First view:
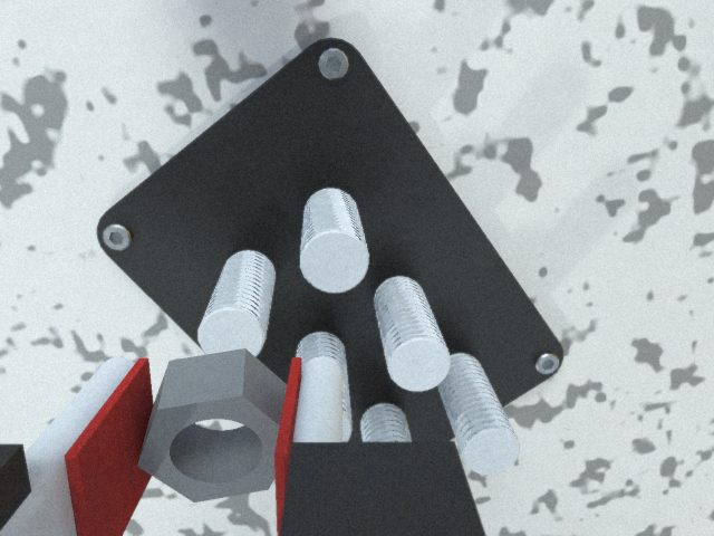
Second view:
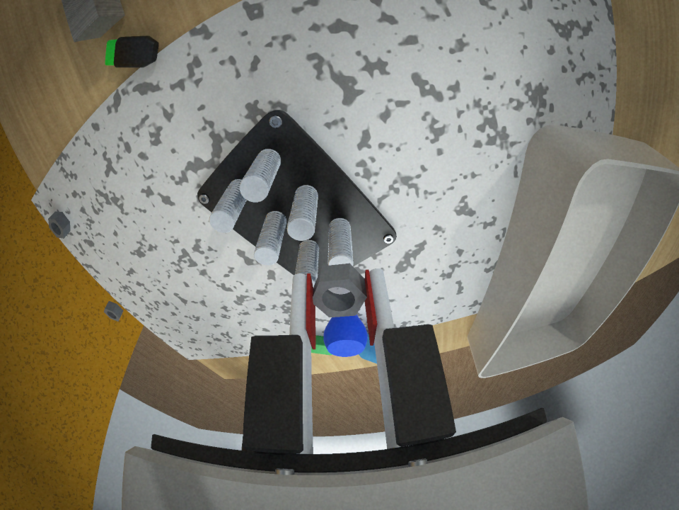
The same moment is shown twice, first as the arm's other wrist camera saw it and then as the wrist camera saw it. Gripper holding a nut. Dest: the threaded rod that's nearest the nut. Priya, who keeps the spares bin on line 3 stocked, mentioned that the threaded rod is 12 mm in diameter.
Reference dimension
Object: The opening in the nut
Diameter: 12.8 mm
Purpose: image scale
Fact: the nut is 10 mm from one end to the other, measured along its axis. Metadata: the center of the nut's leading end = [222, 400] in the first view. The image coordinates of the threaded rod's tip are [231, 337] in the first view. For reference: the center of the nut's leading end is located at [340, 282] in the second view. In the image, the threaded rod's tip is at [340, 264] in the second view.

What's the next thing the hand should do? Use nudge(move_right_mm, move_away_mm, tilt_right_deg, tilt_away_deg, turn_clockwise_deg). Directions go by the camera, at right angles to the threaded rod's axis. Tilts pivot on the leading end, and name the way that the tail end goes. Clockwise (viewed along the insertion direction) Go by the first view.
nudge(-1.3, -3.1, -6, -7, 0)

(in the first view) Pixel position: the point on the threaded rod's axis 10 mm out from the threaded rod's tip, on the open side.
[222, 368]

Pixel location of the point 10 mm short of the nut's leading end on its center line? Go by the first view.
[217, 451]

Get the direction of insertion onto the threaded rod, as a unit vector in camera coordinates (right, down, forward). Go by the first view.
[-0.07, -0.37, 0.93]

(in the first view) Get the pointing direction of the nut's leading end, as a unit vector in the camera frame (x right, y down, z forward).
[-0.13, -0.51, 0.85]

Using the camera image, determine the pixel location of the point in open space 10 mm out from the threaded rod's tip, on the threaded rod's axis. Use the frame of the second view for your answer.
[340, 280]

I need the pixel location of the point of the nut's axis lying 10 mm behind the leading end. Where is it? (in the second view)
[338, 299]

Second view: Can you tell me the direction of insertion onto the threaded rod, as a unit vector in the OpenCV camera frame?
[-0.01, -0.67, 0.74]

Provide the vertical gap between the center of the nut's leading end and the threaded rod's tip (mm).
14.1

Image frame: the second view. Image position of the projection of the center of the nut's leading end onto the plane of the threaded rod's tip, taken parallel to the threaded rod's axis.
[339, 259]

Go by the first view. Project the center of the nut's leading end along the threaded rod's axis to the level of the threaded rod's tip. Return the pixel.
[234, 354]
